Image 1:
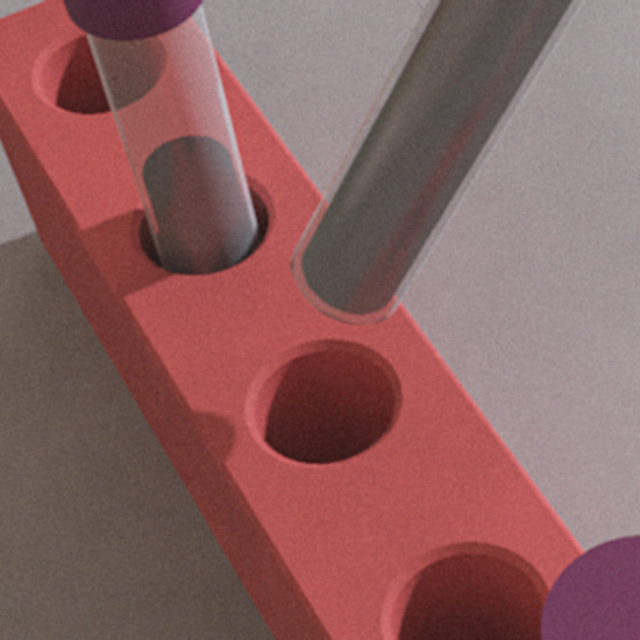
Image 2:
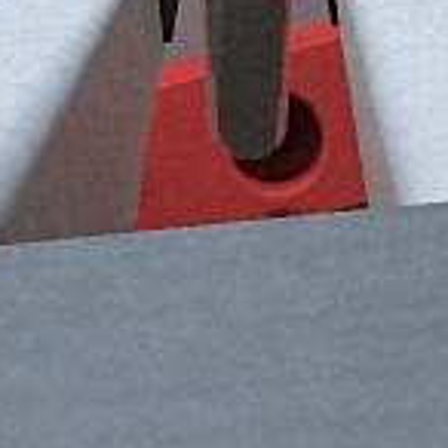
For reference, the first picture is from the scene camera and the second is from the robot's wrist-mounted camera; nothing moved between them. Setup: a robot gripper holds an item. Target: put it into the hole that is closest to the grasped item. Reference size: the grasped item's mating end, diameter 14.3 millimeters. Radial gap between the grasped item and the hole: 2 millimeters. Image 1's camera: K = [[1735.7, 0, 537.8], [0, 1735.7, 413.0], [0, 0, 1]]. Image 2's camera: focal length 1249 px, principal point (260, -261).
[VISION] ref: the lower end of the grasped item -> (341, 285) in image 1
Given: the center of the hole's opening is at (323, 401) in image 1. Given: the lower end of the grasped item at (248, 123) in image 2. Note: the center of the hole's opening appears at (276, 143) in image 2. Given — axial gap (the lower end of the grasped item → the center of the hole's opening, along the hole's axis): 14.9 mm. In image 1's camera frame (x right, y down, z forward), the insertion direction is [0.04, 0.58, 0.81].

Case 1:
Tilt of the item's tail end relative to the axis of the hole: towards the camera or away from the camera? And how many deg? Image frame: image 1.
Away, 1°
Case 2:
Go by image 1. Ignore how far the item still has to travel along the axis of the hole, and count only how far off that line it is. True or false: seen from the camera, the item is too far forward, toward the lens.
False
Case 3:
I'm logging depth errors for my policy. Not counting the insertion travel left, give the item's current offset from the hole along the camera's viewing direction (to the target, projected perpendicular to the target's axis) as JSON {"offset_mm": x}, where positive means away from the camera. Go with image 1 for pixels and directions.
{"offset_mm": 5.6}
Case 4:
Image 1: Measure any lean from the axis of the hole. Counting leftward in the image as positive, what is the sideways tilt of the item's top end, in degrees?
-31°
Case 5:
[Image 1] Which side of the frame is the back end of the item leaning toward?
Right
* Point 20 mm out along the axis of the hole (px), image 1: (300, 302)
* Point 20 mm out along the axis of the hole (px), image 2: (277, 160)
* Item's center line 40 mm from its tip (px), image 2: (246, 18)
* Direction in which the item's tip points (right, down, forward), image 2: [0.00, 0.65, 0.76]
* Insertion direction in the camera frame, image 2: [0.00, 0.17, 0.99]
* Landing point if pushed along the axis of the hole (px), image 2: (248, 113)
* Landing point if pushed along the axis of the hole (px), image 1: (356, 359)
